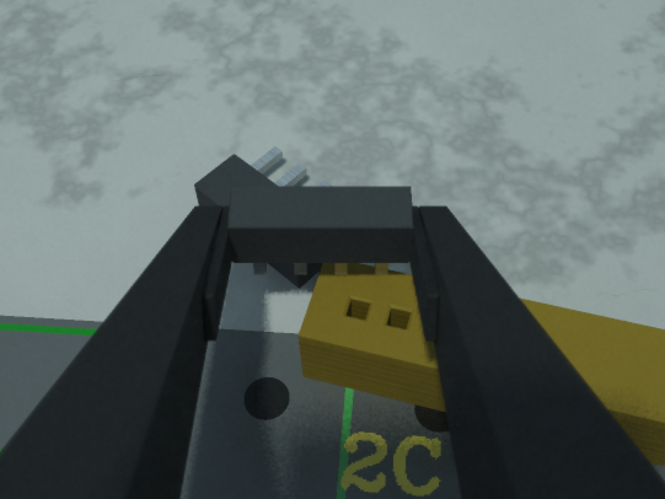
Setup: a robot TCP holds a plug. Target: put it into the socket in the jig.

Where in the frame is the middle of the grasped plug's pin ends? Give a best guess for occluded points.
(320,269)
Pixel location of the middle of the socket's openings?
(419,321)
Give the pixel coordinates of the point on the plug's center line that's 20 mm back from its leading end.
(320,213)
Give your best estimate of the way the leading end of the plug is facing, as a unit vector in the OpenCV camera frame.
[0.00, 0.62, 0.79]
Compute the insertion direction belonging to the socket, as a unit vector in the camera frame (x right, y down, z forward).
[0.04, 0.67, 0.74]
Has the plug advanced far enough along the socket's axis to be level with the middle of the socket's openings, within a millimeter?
yes
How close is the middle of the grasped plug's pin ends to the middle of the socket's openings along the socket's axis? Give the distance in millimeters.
1 mm
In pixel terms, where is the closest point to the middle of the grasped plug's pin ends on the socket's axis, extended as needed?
(419,319)
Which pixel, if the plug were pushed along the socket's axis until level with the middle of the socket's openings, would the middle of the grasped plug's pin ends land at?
(320,271)
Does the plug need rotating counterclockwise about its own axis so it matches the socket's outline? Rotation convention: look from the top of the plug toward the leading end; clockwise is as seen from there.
no
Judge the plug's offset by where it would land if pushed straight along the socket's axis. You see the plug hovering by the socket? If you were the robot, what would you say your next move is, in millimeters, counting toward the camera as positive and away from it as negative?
+11 mm
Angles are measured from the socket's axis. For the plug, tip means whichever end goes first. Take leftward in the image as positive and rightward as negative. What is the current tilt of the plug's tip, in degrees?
3°
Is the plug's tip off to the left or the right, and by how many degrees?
The left, 3°
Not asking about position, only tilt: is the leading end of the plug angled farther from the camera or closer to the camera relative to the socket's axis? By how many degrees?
farther, 4 degrees
